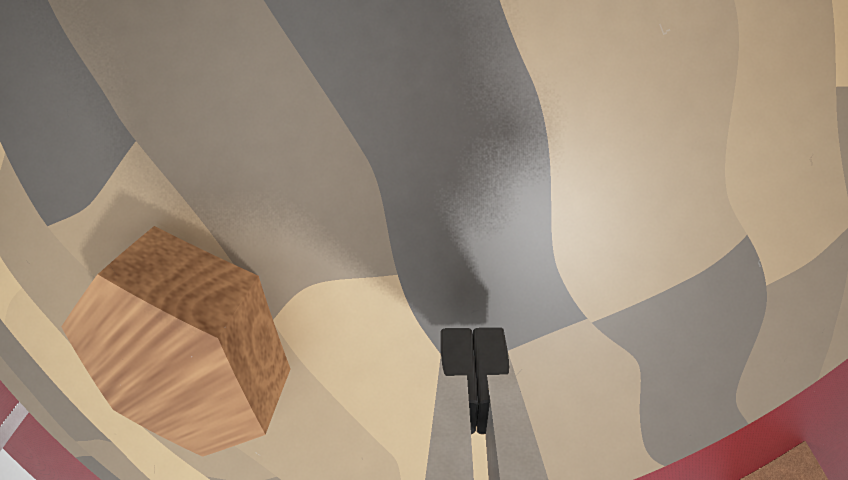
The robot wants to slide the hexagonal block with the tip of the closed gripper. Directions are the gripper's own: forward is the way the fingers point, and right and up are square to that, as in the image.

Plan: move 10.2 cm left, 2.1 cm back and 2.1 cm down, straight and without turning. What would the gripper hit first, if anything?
The hexagonal block
